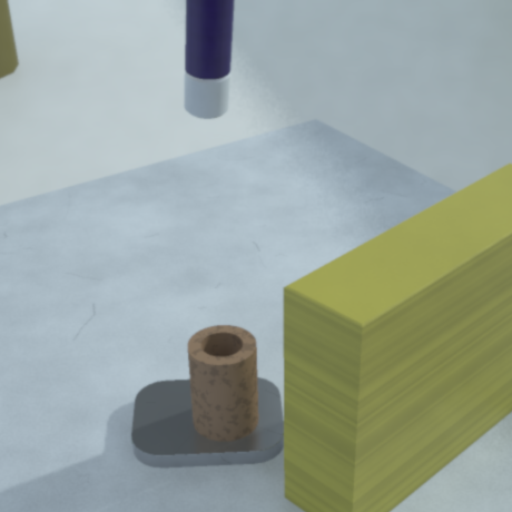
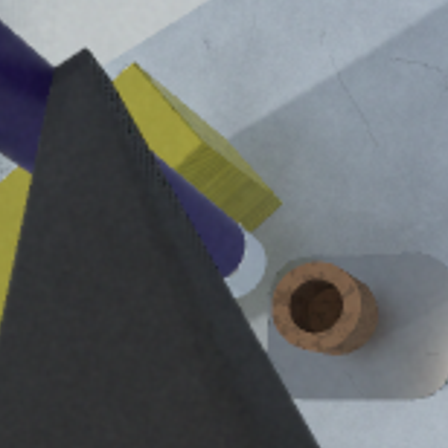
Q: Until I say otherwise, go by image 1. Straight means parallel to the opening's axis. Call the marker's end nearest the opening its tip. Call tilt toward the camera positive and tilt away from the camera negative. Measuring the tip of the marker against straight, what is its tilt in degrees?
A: -8°
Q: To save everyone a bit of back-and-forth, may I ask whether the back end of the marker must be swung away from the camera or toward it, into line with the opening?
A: Away
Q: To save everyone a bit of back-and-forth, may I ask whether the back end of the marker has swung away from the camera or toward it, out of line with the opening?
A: Toward
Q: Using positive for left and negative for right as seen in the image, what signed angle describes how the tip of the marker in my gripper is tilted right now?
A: 5°
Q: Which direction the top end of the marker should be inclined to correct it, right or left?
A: It should be inclined to the left.
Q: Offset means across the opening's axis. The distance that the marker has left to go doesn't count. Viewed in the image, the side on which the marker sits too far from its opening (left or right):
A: Left
